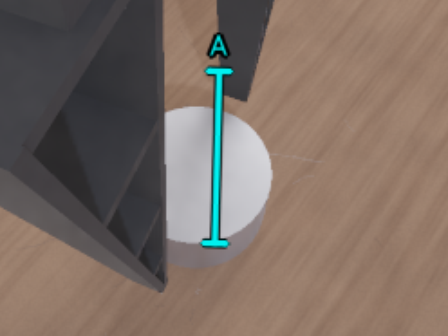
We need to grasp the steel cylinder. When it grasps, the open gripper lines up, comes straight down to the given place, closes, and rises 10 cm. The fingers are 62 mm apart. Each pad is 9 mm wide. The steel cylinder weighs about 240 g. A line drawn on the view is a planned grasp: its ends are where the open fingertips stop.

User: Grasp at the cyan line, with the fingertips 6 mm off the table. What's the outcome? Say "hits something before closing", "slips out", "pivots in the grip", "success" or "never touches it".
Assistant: hits something before closing
